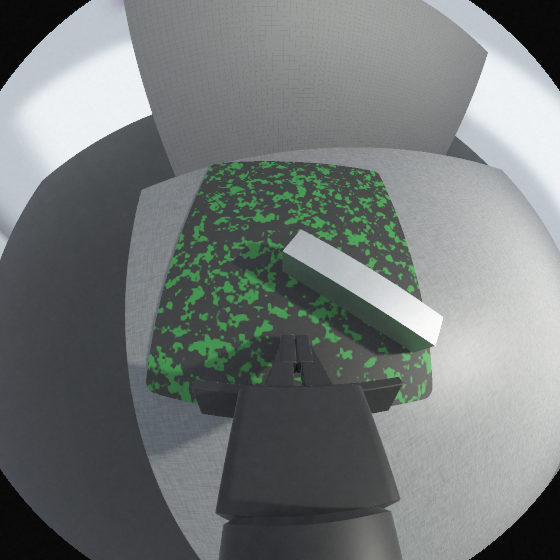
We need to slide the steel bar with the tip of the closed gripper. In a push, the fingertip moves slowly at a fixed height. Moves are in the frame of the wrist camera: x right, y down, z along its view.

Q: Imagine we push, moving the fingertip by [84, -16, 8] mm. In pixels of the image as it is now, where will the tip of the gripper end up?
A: [396, 313]

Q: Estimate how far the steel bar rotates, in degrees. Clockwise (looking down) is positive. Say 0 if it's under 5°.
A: -18
